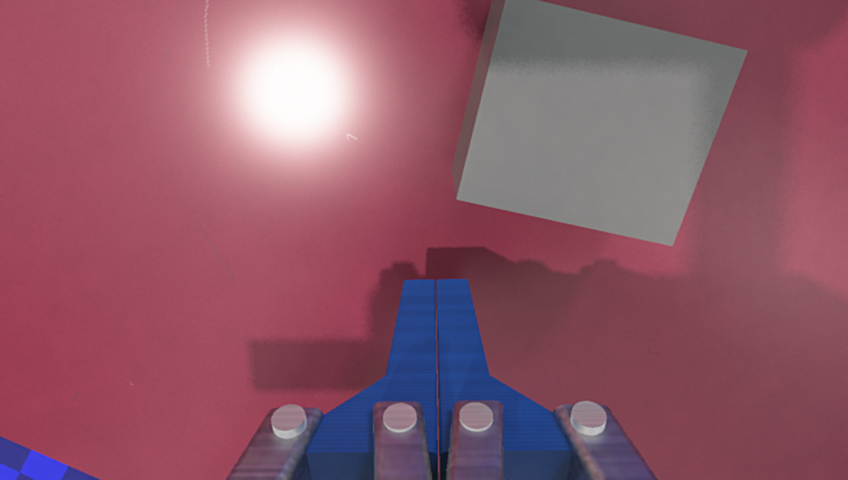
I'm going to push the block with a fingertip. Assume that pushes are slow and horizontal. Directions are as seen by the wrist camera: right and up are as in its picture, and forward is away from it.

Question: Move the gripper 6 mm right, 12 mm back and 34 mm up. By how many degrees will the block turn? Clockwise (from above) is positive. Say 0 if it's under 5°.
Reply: 33

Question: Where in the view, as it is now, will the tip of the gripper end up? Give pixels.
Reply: [471, 123]

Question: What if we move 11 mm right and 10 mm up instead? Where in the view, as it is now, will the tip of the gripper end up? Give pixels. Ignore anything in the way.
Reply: [495, 258]
